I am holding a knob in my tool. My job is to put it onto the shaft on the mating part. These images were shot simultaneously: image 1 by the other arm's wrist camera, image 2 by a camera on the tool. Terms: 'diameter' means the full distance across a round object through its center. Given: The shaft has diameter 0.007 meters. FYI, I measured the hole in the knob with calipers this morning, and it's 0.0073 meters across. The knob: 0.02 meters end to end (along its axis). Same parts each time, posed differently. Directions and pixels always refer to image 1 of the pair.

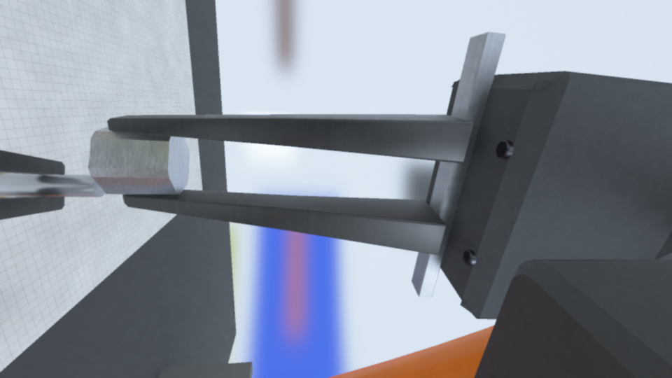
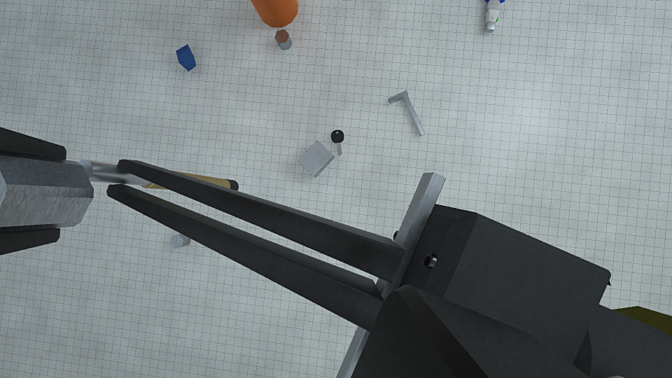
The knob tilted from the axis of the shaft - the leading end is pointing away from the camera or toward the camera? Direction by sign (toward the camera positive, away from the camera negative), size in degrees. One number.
0
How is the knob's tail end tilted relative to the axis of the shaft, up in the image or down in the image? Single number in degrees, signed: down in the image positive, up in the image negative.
0
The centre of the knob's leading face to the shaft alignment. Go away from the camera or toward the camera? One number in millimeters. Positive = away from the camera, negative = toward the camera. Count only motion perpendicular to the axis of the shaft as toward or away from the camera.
0
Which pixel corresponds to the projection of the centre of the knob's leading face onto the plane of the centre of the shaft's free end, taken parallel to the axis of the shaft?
(99, 159)
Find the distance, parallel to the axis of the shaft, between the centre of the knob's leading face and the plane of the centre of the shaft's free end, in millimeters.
3 mm

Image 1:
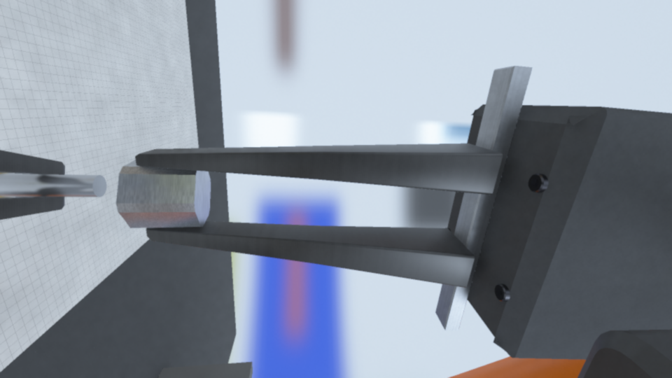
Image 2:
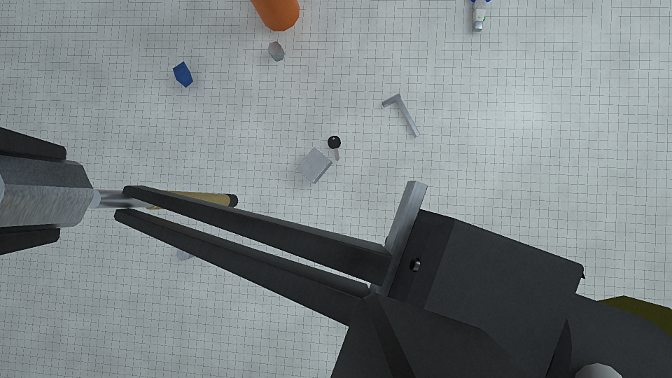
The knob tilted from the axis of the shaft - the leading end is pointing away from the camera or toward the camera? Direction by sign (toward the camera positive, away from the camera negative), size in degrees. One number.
0
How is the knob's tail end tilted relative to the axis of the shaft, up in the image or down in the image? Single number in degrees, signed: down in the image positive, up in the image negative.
0
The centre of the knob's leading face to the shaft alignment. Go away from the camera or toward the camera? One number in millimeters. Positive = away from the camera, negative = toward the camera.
2
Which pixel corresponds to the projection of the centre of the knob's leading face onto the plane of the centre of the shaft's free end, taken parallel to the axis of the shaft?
(95, 193)
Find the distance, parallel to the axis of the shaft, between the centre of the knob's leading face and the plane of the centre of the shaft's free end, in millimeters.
11 mm

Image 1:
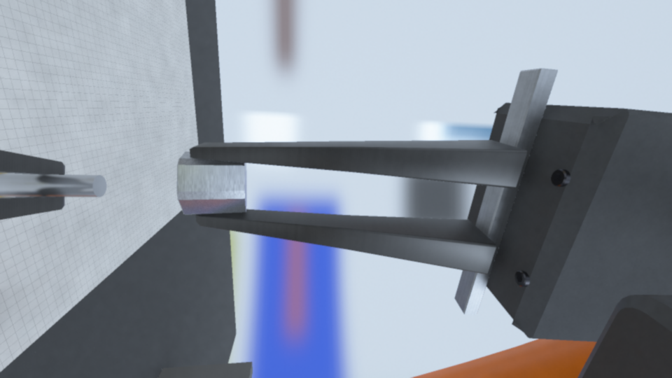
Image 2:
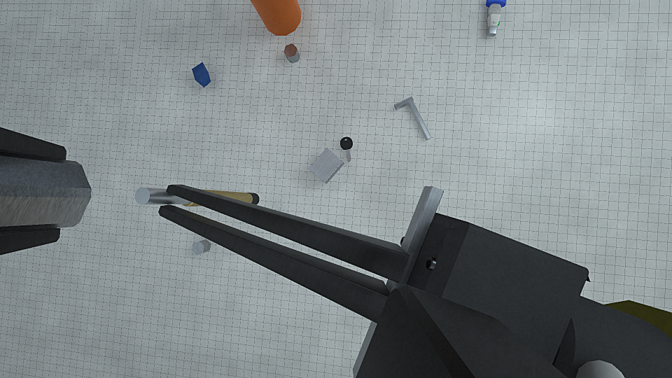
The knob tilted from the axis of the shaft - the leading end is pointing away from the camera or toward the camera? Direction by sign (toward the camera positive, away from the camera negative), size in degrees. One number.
3
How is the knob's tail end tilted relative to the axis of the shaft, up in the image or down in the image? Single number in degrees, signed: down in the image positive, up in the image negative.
-1
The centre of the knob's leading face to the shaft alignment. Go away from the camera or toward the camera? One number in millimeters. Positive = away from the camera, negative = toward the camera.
-3
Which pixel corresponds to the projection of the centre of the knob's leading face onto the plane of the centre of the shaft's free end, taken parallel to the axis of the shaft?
(106, 181)
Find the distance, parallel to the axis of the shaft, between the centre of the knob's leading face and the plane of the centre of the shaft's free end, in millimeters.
23 mm

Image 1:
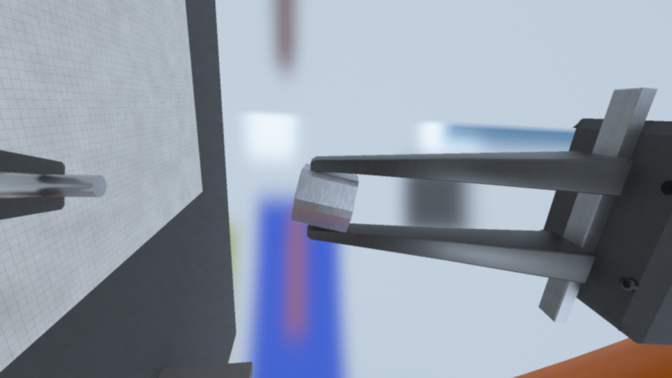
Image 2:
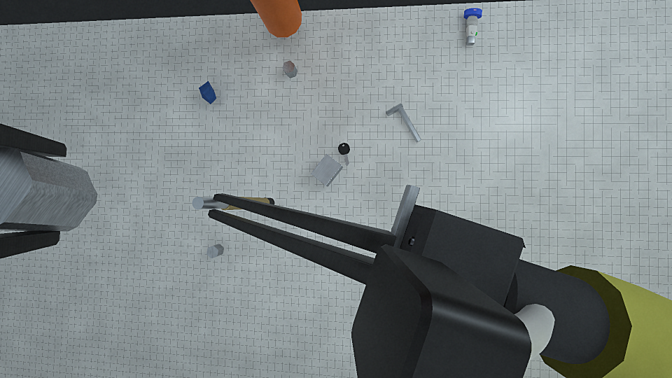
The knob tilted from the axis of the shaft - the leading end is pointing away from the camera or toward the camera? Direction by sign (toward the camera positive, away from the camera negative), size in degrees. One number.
-11
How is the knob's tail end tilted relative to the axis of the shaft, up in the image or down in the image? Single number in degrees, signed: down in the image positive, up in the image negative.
12
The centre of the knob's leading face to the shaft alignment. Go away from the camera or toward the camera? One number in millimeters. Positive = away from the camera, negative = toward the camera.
0
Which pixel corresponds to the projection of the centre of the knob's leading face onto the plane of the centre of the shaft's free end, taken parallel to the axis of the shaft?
(100, 190)
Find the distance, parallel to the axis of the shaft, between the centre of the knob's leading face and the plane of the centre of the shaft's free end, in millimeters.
62 mm
